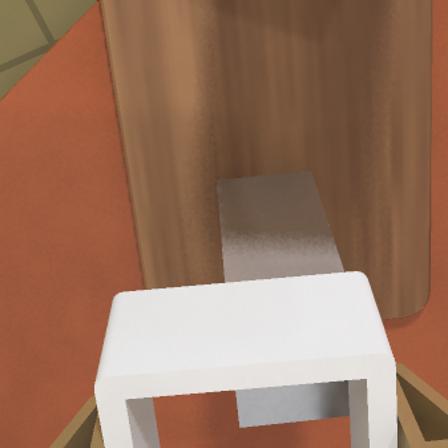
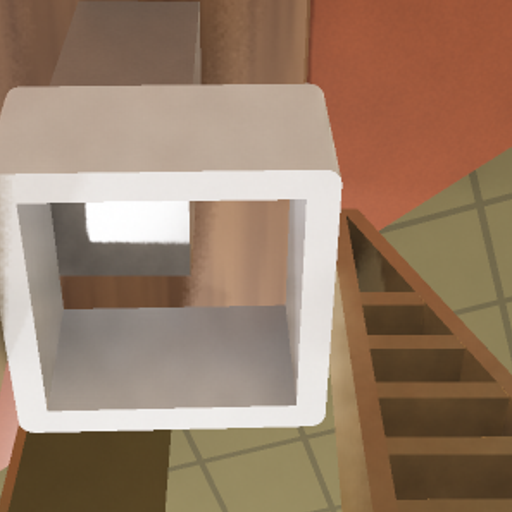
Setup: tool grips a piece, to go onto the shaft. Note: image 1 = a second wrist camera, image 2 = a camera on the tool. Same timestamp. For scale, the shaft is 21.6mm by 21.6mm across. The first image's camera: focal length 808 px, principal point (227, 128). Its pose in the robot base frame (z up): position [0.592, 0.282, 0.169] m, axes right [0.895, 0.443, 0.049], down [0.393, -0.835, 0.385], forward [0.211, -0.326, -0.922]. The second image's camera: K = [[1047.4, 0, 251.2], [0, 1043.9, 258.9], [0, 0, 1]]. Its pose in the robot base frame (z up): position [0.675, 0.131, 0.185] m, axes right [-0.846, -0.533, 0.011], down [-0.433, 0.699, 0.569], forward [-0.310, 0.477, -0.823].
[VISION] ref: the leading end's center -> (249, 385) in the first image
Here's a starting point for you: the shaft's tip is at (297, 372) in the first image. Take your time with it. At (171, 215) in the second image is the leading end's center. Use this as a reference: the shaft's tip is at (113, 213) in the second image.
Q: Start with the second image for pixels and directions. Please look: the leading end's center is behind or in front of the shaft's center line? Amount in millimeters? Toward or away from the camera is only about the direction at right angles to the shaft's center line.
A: In front, 2.0 mm
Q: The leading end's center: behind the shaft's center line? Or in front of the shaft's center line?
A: In front
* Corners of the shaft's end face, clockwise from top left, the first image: (228, 326), (358, 312), (361, 414), (239, 427)
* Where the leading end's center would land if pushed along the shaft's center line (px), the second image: (171, 210)
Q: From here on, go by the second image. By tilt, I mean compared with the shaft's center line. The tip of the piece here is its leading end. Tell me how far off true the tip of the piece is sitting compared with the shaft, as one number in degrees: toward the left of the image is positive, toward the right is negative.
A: 2.1°
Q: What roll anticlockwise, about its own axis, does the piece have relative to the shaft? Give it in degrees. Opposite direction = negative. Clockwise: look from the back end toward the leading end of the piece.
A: 0.1
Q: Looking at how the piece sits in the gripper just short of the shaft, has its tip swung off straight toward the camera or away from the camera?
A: Its tip has swung 1.7° toward the camera.
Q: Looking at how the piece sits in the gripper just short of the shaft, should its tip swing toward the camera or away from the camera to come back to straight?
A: Its tip should swing 1.7° away from the camera.
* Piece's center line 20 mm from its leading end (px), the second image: (167, 305)
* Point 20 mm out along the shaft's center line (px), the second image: (97, 298)
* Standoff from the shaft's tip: 1.5 mm
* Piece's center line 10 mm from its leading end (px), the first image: (252, 427)
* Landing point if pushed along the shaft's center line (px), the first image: (248, 380)
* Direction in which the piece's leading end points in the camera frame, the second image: [-0.04, -0.60, 0.80]
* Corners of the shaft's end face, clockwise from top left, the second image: (28, 146), (187, 147), (190, 275), (44, 275)
